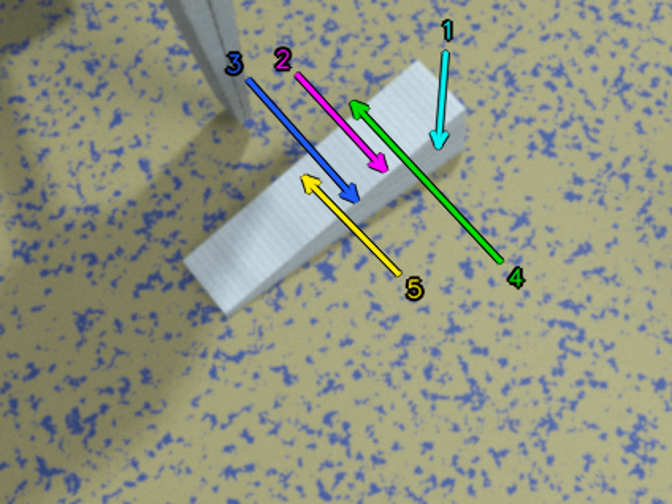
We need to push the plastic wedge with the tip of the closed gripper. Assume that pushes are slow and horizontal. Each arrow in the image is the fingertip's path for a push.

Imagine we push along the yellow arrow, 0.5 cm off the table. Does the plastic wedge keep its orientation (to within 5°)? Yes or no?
No
